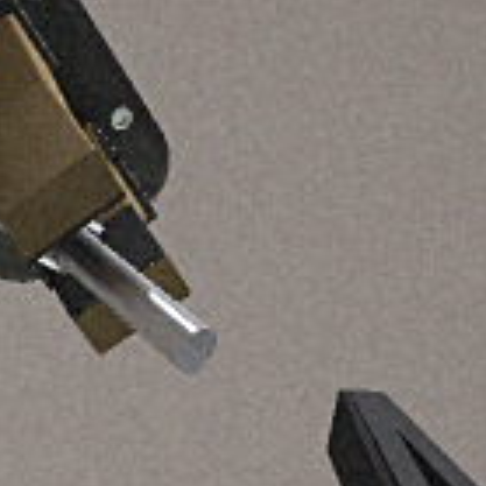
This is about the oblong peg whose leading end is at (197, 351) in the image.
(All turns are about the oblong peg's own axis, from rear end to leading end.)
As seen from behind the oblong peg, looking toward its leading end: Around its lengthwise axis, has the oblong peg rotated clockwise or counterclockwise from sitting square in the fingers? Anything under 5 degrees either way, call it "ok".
Clockwise
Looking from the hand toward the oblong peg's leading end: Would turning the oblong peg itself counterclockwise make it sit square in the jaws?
Yes
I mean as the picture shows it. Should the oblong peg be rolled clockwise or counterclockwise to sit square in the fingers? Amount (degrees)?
Clockwise, 20 degrees
